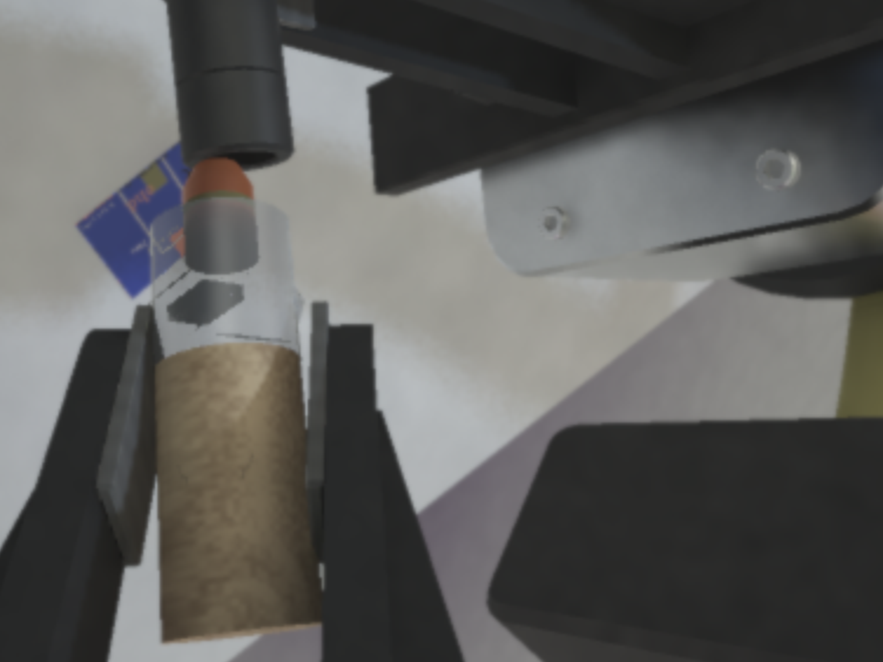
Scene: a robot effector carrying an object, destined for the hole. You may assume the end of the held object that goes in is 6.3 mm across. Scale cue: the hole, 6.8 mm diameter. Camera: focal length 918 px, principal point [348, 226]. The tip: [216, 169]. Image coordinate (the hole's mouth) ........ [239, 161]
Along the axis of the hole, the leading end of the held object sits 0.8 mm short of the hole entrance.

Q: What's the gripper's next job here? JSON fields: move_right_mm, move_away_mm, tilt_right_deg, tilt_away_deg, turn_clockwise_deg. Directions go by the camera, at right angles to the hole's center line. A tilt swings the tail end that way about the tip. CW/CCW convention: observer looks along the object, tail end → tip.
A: {"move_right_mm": 2.1, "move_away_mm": 0.9, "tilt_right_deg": 2, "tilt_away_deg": 17, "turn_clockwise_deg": 0}
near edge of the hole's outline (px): [238, 152]
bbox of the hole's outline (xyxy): [202, 151, 276, 169]
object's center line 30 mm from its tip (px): [237, 517]
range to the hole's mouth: 8.4 cm
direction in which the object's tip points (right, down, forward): [-0.11, -0.90, 0.42]
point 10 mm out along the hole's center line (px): [251, 270]
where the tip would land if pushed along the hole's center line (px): [215, 161]
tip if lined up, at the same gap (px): [240, 169]
